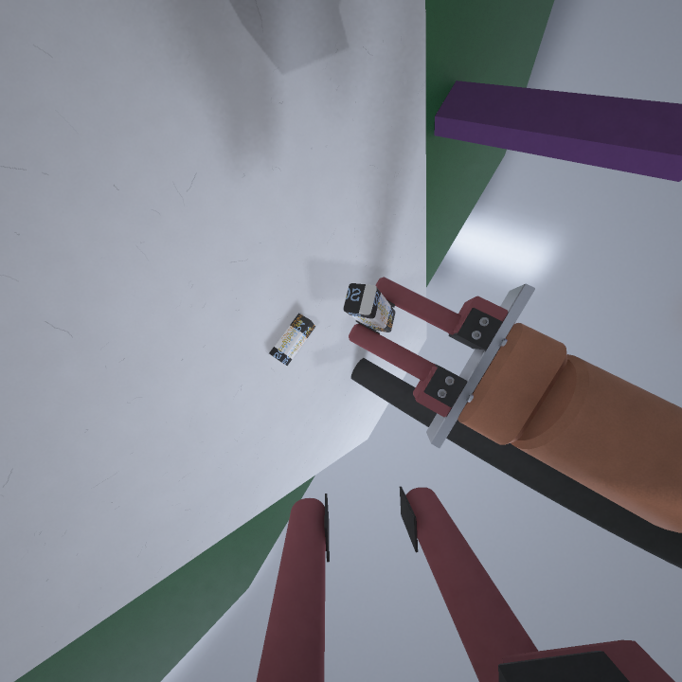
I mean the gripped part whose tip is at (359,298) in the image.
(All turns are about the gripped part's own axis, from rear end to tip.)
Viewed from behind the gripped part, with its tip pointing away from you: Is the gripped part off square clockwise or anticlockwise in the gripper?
Clockwise
